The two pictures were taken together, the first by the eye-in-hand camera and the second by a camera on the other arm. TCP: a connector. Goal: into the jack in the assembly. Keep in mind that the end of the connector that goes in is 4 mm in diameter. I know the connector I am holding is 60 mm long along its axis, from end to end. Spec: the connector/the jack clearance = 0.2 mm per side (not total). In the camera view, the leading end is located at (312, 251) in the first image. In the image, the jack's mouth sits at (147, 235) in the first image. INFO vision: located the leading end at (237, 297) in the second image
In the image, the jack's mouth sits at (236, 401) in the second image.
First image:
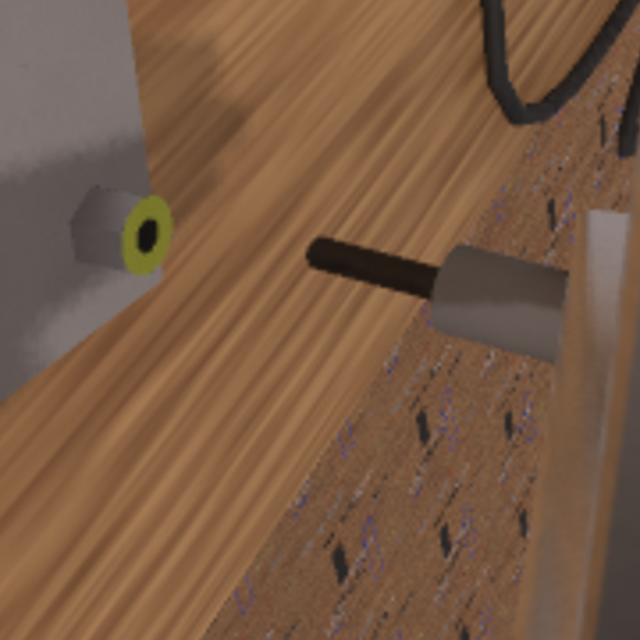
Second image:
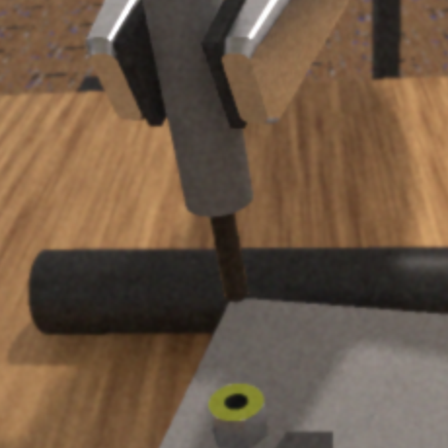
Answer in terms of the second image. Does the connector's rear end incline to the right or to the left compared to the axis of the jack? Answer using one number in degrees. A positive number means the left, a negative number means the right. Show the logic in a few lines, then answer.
Leading end at (237, 297)
30 mm back along its center line: (206, 126)
If it were straight, that would be at (218, 127)
The difference has a component of 12.5 px to the left
At about 6.97 px/mm, that's 12.5 / 6.97 = 1.8 mm
Its rear end leans asin(1.8 / 30) = 3° that way, so its leading end points to the right
So: 3
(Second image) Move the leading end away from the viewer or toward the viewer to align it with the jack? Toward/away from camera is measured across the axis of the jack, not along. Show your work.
The second image: leading end at (237, 297), jack at (236, 401)
The first image: leading end at (312, 251), jack at (147, 235)
Let g be the gap along the axis, d the offset away from the second image's camera, and s the offset to the right in the second image
s ≈ 2.2 mm
In the second image it looks 16.7 mm out along the axis: 0.75 g + 0.66 d - 0.01 s = 16.7
In the first image it looks 18.4 mm out along the axis: 0.83 g - 0.35 d - 0.44 s = 18.4
Solving: g = 23.0 mm, d = -0.8 mm
So: away
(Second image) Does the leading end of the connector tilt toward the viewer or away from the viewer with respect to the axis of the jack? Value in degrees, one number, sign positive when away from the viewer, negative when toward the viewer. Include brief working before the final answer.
Leading end at (237, 297)
30 mm back along its center line: (206, 126)
If it were straight, that would be at (218, 127)
The difference has a component of 2.2 px away from the viewer
At about 2.72 px/mm, that's 2.2 / 2.72 = 0.8 mm
Its rear end leans asin(0.8 / 30) = 2° that way, so its leading end points toward the viewer
So: -2
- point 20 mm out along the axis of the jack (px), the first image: (290, 264)
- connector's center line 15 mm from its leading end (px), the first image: (427, 281)
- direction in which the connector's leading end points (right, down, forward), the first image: [-0.94, -0.23, 0.27]
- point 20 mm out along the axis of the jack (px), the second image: (225, 311)
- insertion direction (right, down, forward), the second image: [0.03, 0.83, 0.55]
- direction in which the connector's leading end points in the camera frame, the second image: [0.09, 0.84, 0.54]
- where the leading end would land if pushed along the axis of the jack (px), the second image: (248, 403)
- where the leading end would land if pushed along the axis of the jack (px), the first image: (145, 218)
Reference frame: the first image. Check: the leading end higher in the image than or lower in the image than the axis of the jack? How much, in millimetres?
2.1 mm higher
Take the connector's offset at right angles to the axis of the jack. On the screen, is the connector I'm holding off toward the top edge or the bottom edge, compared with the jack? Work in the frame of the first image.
top
